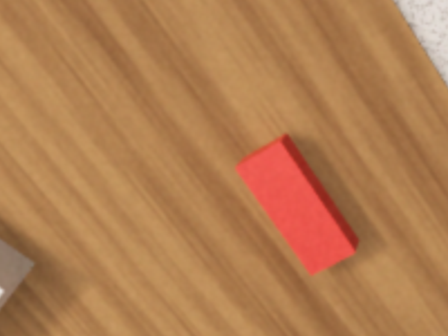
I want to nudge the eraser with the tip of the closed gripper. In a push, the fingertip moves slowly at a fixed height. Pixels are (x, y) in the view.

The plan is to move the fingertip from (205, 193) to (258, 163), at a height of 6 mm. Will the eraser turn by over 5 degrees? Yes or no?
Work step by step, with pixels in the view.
In the view, it goes mostly right.
The center of mass is at (299, 205).
The push's line passes above the center of mass.
Pushing right, above the center of mass, turns it clockwise.
Answer: Yes
